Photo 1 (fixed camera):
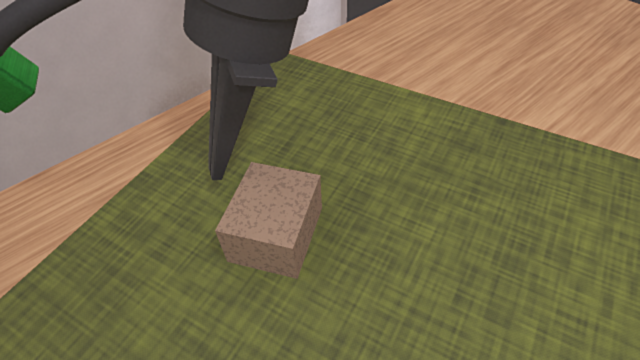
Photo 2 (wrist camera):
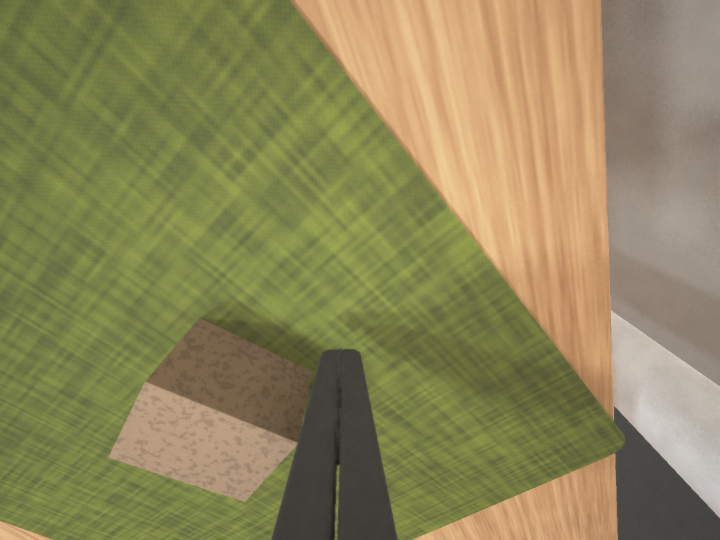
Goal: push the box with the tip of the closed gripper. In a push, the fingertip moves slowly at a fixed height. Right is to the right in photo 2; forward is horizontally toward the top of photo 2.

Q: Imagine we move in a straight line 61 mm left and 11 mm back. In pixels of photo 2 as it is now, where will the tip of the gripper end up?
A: (205, 371)

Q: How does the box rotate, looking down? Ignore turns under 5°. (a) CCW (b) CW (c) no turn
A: a

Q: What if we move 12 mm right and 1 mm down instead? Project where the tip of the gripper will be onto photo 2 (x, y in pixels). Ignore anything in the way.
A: (369, 350)
